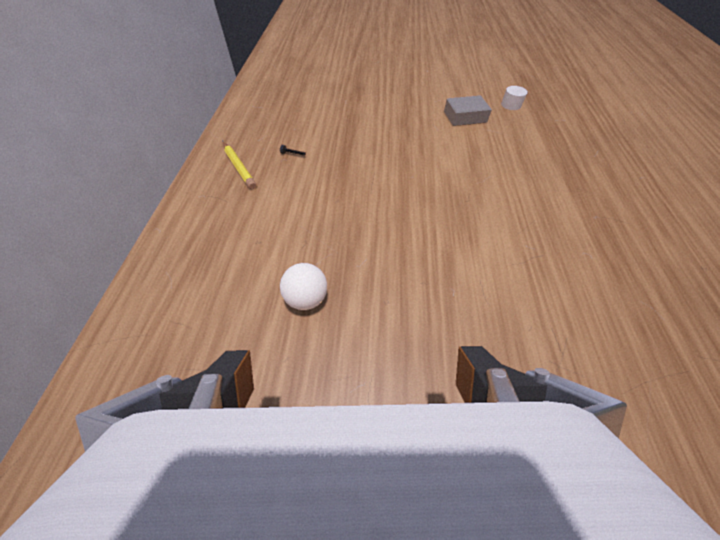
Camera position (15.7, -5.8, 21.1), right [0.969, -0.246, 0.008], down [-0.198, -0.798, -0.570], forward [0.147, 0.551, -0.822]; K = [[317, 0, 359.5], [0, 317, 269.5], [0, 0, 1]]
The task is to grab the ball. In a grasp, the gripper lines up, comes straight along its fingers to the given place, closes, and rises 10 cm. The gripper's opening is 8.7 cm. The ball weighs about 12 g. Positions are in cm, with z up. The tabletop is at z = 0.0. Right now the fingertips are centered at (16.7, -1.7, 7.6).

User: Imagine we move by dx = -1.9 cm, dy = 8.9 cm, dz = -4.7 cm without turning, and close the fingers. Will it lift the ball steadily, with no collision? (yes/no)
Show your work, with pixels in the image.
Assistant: Open fingertips: (235, 273) and (361, 271)
Their height above the table: 2.9 cm
Way in: clear.
The fingers overlap it by 1.2 cm from their tips.
Width at the pads: 3.0 cm
Once gripped, the pads press on it about 20° from head-on.
Weight: about 12 g
Center of mass: (303, 286)
The pads can hold that.
Answer: yes
